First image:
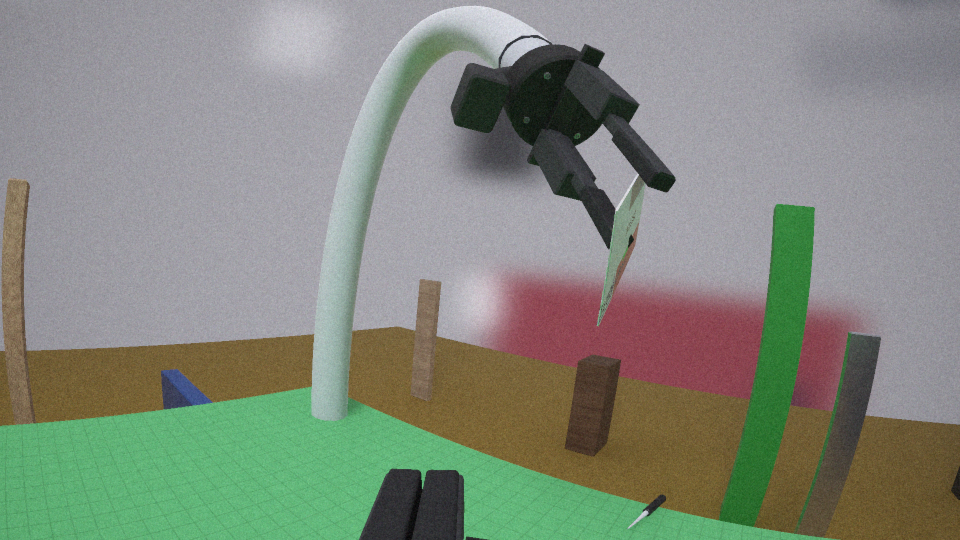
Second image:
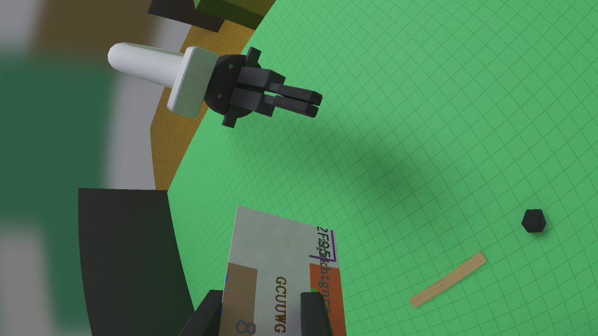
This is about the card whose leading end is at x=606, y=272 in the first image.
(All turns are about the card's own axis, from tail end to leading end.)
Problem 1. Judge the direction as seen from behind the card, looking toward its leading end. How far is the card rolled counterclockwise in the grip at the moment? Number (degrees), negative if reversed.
-23.6

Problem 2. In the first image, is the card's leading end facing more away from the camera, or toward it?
Toward

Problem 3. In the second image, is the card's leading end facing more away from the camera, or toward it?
Away
